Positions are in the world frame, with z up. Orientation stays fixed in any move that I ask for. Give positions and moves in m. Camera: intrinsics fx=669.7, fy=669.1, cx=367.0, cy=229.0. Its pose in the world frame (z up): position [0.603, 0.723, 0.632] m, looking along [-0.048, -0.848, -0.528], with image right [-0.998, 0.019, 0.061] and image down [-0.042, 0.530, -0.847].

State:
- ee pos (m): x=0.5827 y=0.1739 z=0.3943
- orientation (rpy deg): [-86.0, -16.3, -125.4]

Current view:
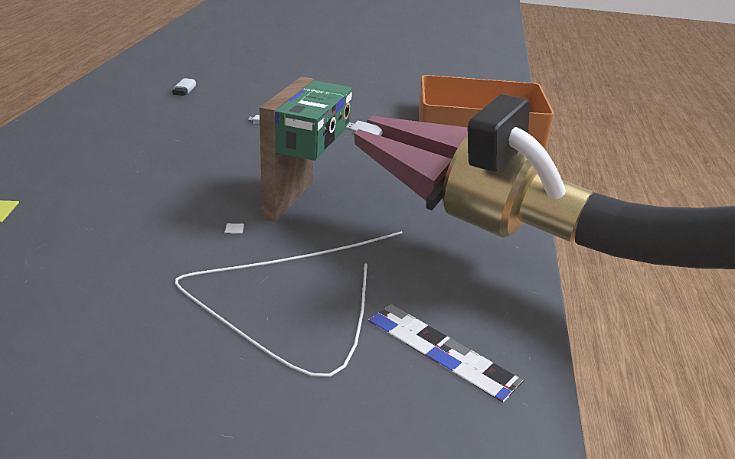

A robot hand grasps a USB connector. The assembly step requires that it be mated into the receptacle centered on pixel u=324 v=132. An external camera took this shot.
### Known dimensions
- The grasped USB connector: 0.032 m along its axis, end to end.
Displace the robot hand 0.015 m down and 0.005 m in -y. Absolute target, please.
x=0.5827 y=0.1689 z=0.3793
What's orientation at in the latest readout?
[-86.0, -16.3, -125.4]
